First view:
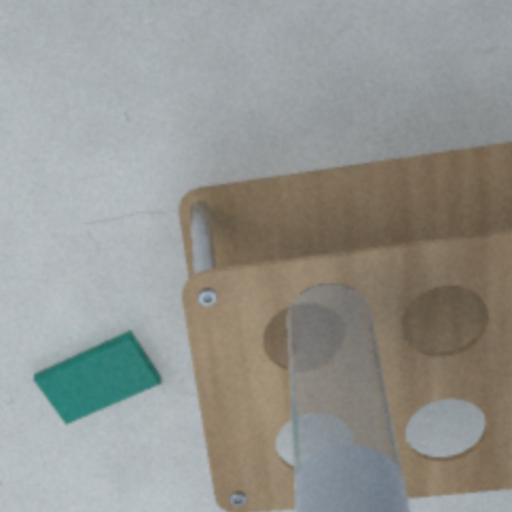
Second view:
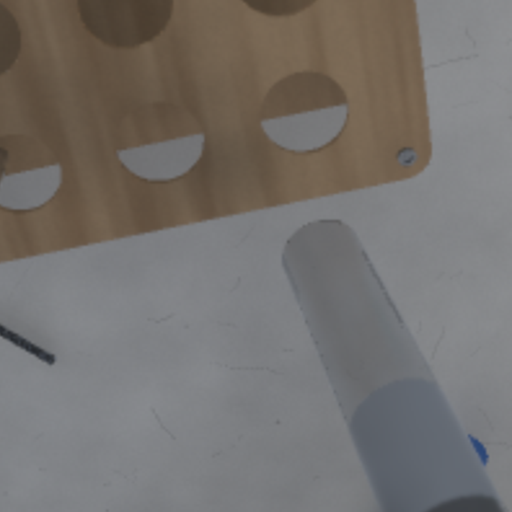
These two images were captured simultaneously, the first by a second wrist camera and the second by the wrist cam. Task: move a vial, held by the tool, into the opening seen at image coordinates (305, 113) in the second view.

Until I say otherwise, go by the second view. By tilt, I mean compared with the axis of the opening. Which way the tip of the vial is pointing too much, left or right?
It points too much to the left.
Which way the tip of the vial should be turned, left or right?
It should be turned to the right.
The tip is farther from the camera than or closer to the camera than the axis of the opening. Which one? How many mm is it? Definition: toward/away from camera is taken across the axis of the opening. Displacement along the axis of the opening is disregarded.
Farther, 18.2 mm
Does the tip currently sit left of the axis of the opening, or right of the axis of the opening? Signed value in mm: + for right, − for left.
-5.8
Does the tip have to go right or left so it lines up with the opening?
Right
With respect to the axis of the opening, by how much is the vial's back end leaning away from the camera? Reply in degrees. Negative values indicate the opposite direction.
+2
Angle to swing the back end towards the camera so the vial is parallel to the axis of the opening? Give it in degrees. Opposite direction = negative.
+2
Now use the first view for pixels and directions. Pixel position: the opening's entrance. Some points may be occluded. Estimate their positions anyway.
[304, 338]
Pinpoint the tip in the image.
[328, 316]
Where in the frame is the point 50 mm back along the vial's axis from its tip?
[350, 495]
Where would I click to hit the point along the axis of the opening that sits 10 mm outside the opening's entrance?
[310, 364]
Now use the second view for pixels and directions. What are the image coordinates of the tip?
[320, 252]
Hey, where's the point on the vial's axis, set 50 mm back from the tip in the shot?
[403, 427]
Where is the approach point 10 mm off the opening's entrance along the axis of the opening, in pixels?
[312, 134]
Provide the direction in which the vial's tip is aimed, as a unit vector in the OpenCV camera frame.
[-0.16, -0.49, 0.86]
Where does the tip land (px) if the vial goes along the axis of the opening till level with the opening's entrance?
[303, 198]
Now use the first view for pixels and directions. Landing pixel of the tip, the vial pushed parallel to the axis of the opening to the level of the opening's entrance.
[312, 261]
